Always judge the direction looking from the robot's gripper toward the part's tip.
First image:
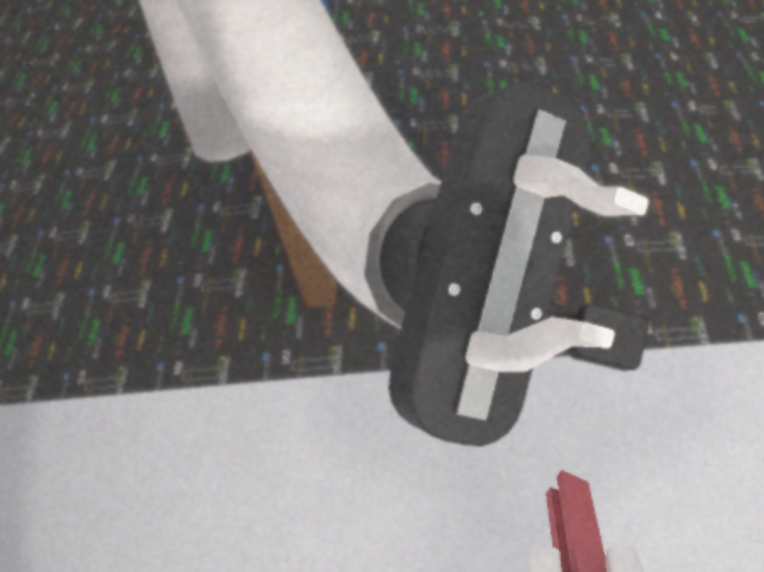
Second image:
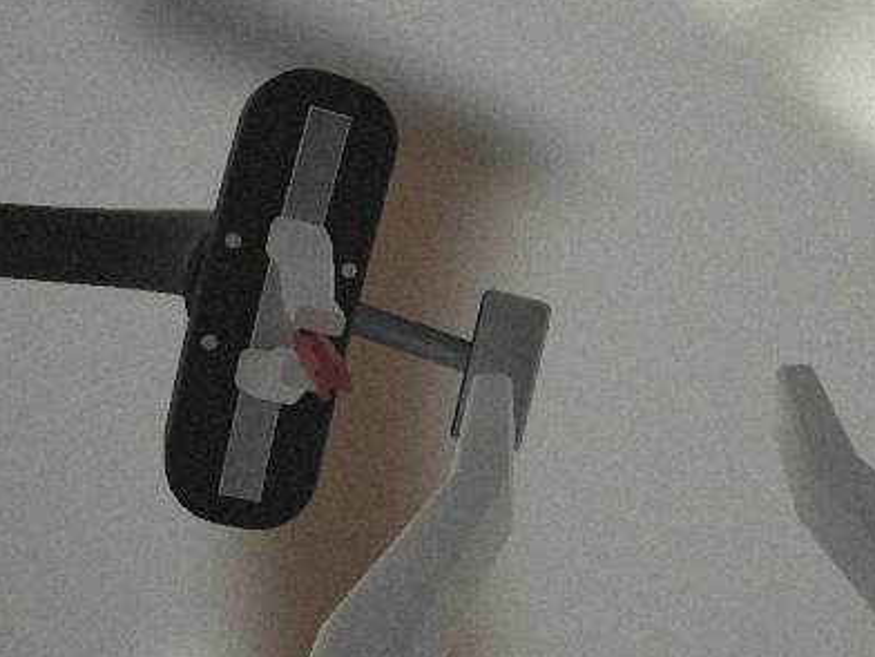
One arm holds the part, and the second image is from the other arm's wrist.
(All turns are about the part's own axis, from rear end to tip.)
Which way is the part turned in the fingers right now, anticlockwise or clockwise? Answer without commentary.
clockwise
